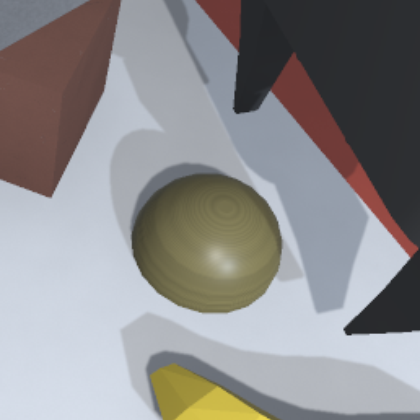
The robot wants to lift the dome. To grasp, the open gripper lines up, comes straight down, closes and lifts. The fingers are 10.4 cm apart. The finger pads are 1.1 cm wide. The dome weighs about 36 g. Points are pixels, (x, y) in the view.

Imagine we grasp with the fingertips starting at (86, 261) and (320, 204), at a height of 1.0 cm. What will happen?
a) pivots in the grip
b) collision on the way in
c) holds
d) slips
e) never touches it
c
